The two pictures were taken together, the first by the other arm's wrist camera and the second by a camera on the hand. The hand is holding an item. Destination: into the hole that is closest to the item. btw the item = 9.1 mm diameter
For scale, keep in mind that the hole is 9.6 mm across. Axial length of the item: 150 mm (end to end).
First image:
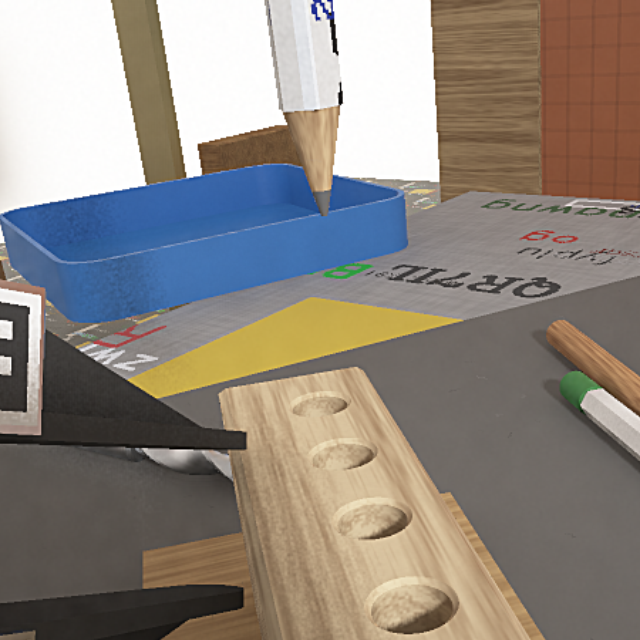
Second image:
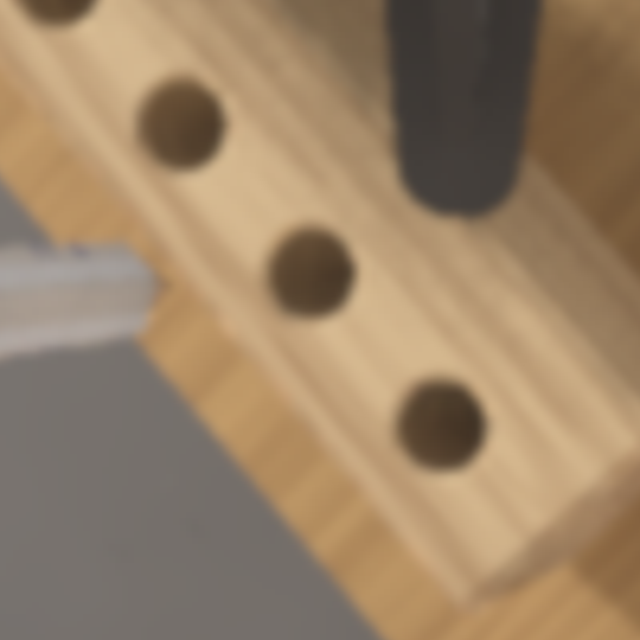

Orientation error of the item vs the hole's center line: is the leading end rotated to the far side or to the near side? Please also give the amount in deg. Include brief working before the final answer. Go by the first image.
If it were straight, the item would be seen about 78° from end-on
It's seen about 78° from end-on
Its tail end leans 78 - 78 = 0°
Answer: 0°
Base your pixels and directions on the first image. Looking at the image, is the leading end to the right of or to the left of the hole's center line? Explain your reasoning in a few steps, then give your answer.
Leading end at [324, 215], hole at [342, 453]
Gap along the axis ≈ 37.1 mm
Pushed straight in, it lands at [350, 455]
Its miss has a component of 7.8 px right
Scale that way ≈ 6.45 px/mm
Offset = 7.8 / 6.45 = 1.2 mm
Answer: Right
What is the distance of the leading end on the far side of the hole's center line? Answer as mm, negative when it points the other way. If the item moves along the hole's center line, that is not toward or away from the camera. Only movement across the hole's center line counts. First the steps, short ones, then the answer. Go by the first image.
The first image: leading end at [324, 215], hole at [342, 453]
The second image: leading end at [166, 286], hole at [310, 274]
Let g be the gap along the axis, d the offset away from the first image's camera, and s the offset to the right in the first image
s ≈ 1.2 mm
In the first image it looks 32.7 mm out along the axis: 0.89 g + 0.45 d = 32.7
In the second image it looks -0.3 mm across the axis (down is positive): 0.88 d + 0.47 s = -0.3
Solving: g = 37.2 mm, d = -1.0 mm
Answer: -1.0
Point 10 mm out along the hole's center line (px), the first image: [335, 394]
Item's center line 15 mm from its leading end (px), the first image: [310, 100]
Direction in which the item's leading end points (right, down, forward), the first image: [0.10, 0.90, 0.42]
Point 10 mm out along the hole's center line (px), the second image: [279, 278]
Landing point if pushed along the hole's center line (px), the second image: [296, 273]
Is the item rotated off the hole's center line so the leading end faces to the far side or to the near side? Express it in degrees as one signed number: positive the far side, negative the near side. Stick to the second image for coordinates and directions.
1
